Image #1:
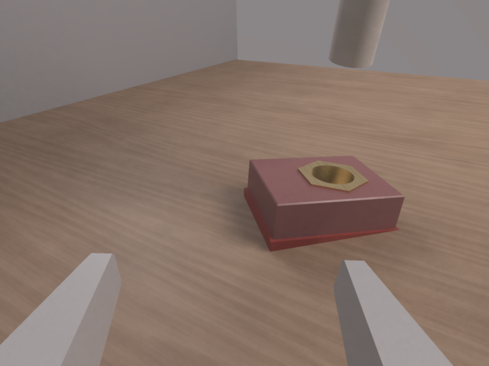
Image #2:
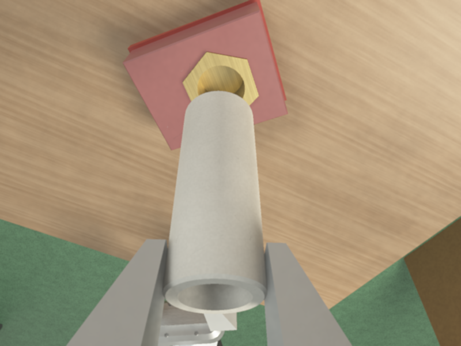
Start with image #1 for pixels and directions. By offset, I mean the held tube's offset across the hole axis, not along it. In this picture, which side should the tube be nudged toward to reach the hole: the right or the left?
It should be nudged toward the right.

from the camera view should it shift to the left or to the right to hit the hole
to the right

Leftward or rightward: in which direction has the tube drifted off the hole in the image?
Leftward

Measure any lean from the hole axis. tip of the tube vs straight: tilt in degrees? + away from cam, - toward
+12°

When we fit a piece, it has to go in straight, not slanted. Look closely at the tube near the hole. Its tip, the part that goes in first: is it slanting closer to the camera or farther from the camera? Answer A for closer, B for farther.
B

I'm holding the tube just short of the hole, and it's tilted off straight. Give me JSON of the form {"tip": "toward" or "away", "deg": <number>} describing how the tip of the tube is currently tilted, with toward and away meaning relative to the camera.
{"tip": "away", "deg": 12}

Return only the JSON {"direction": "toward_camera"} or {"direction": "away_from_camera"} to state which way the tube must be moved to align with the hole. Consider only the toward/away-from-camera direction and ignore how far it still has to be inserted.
{"direction": "toward_camera"}

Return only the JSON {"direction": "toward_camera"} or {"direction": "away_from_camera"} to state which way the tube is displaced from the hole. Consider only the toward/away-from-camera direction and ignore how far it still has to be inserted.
{"direction": "away_from_camera"}

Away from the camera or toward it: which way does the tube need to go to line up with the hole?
toward

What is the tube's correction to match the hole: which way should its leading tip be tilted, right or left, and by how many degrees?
Right, 2 degrees
